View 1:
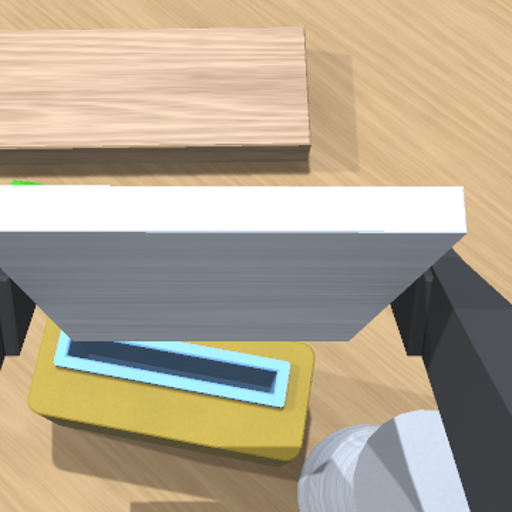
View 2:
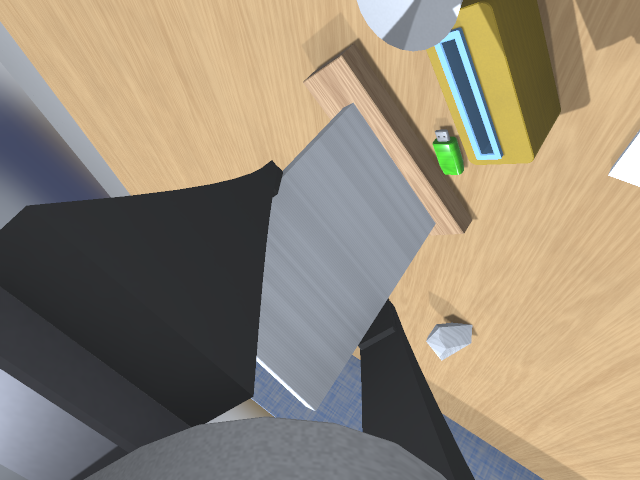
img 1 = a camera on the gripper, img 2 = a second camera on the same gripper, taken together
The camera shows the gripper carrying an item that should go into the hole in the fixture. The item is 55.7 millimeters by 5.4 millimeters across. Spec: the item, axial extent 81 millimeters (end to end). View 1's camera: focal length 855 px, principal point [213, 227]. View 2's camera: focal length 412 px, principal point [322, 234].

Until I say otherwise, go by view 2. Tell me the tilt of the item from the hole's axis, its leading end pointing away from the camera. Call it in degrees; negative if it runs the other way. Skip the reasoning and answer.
2

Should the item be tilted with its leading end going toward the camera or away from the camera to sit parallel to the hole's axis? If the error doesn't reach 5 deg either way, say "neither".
neither

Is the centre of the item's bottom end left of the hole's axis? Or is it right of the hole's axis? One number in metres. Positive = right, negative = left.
-0.008

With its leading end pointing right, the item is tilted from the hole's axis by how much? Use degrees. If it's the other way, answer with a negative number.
0

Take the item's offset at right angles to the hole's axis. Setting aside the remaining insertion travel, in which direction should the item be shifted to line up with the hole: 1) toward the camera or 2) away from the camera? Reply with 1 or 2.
2

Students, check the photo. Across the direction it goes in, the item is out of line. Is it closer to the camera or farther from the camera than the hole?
Closer

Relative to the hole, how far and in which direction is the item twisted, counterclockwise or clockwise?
It's twisted 10° counterclockwise.

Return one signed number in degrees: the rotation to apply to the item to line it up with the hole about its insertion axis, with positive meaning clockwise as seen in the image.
10
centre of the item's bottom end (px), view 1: [210, 328]
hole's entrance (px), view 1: [171, 363]
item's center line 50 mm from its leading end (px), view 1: [213, 272]
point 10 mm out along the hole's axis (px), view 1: [170, 357]
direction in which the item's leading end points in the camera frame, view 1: [-0.01, 0.28, 0.96]
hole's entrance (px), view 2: [468, 102]
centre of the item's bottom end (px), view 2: [392, 168]
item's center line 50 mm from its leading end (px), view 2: [313, 269]
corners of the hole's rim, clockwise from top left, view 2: [440, 43], [454, 39], [493, 154], [481, 154]
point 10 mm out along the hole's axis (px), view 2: [458, 116]
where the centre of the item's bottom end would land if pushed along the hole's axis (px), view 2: [461, 80]
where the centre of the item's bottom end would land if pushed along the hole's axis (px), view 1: [211, 370]

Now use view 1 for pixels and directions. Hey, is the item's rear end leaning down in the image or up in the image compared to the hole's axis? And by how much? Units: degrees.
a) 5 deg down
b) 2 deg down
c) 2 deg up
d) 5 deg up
b
